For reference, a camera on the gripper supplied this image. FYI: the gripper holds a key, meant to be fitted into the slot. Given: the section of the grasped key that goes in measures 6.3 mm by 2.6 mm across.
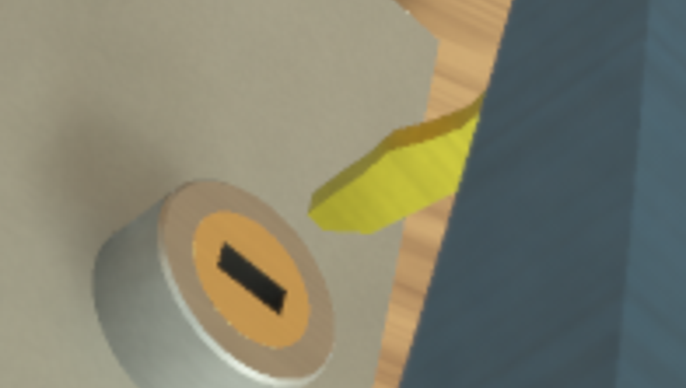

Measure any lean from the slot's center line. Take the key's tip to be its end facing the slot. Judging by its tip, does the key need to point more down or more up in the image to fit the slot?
down
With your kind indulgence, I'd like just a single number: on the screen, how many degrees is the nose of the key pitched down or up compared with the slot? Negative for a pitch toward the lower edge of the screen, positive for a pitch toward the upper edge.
+7°
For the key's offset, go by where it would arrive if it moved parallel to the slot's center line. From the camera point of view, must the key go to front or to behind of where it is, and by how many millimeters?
To behind, 5 mm
